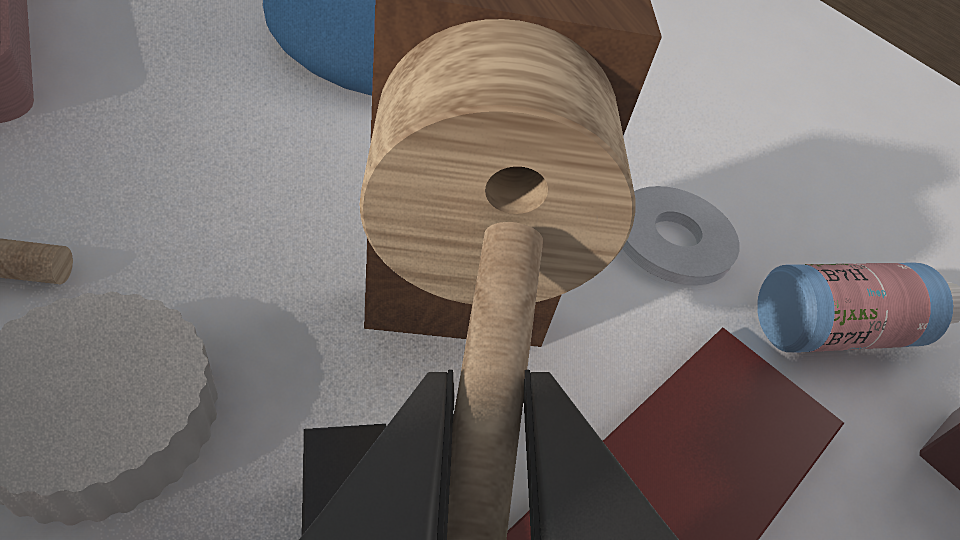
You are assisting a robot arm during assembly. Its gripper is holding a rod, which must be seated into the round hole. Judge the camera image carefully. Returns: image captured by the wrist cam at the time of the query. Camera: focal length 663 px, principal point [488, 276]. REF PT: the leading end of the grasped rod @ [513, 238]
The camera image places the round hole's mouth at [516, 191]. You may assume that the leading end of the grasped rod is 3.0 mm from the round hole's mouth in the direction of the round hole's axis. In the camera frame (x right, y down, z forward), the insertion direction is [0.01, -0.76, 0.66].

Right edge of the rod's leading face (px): [543, 240]
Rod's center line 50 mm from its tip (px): [471, 526]
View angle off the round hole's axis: 42 deg
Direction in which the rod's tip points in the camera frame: [0.14, -0.88, 0.45]
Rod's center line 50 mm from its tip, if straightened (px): [518, 508]
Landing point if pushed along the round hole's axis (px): [513, 226]

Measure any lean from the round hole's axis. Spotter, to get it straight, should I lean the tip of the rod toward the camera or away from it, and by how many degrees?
Away from the camera, 13°

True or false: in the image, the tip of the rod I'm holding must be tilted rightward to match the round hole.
False

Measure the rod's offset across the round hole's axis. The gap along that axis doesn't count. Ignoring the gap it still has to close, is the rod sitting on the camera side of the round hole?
No
